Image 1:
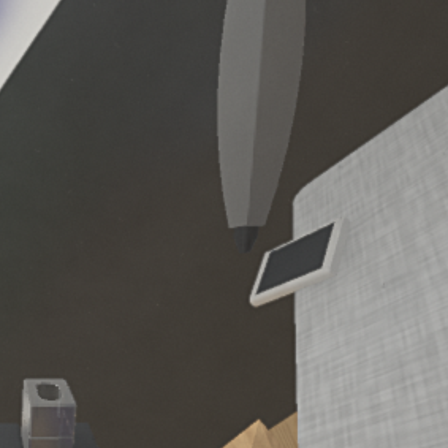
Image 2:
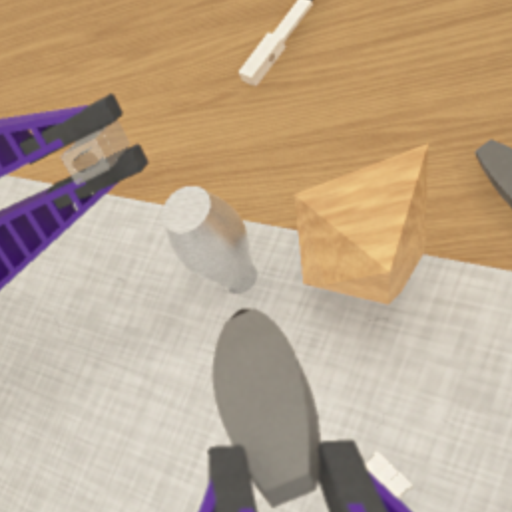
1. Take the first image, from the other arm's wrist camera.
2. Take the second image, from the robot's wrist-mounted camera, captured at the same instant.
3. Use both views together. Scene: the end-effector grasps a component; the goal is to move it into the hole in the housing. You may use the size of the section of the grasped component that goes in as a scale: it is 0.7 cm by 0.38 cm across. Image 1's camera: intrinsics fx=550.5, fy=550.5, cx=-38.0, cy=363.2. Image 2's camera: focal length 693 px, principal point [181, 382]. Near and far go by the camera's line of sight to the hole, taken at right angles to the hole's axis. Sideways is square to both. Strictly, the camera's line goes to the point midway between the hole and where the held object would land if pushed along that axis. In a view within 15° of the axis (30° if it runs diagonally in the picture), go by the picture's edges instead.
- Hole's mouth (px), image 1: [49, 391]
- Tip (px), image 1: [244, 253]
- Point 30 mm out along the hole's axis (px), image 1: [58, 247]
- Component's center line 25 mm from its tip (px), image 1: [252, 144]
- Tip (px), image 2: [240, 312]
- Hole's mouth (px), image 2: [85, 162]
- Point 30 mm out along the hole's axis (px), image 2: [49, 200]
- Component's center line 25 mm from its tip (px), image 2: [251, 351]
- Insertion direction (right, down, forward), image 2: [0.19, -0.57, 0.80]
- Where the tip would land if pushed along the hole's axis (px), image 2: [249, 276]
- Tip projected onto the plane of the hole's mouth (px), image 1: [227, 338]
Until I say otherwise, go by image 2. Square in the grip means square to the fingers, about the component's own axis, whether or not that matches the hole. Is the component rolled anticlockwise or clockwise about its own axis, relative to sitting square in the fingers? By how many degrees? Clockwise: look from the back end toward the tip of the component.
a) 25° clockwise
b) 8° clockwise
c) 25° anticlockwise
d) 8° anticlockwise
c
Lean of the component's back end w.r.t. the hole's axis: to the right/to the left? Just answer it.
Right
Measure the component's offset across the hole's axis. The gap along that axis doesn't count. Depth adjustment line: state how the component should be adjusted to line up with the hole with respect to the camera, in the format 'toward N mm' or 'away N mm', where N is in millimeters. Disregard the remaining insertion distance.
toward 6.3 mm
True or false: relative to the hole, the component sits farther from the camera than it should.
True
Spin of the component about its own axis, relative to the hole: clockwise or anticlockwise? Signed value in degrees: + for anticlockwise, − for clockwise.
0
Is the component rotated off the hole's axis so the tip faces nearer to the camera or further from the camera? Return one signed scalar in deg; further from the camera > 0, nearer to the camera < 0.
12
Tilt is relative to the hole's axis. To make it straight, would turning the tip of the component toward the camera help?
Yes
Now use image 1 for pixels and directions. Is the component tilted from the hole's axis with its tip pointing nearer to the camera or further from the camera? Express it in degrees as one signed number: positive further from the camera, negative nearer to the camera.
-13
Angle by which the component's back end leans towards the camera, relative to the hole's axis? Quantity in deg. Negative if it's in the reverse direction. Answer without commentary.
-13
